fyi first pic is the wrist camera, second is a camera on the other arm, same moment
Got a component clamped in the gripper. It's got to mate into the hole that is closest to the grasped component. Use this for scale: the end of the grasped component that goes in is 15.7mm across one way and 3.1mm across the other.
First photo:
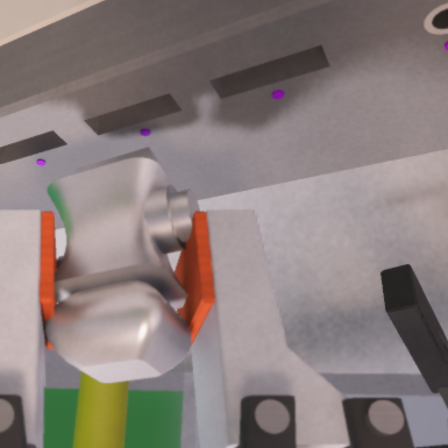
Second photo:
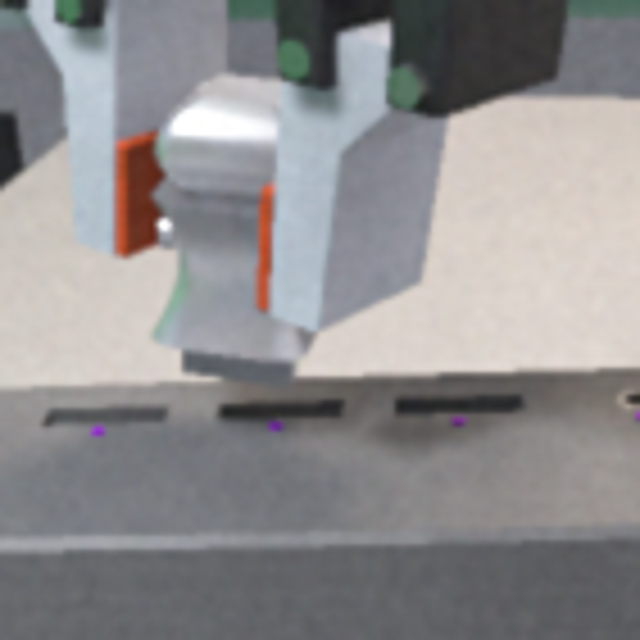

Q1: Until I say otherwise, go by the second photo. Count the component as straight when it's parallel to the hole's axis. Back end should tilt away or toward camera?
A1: away
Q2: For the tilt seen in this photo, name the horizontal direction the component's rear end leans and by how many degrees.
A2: Right, 7°
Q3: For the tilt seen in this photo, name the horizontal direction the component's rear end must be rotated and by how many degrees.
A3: Left, 7°
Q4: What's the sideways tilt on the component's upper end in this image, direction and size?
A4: Right, 7°
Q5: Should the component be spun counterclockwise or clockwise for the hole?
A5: Counterclockwise
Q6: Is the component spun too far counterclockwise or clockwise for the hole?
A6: Clockwise
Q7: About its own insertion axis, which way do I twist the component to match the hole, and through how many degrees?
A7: Counterclockwise, through 7 degrees.
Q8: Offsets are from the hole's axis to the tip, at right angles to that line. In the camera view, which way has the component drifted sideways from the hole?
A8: To the left
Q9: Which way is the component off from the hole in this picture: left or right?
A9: left
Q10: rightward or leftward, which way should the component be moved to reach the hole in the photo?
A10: rightward
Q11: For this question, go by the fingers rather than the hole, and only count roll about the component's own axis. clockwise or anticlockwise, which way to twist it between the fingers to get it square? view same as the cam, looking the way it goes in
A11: clockwise
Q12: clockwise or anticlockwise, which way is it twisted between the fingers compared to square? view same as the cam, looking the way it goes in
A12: anticlockwise
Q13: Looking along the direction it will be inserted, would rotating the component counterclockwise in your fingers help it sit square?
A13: No
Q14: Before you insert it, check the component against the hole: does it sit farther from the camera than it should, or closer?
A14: Closer
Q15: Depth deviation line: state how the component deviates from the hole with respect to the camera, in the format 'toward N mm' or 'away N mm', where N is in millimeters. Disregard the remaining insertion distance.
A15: toward 2.3 mm
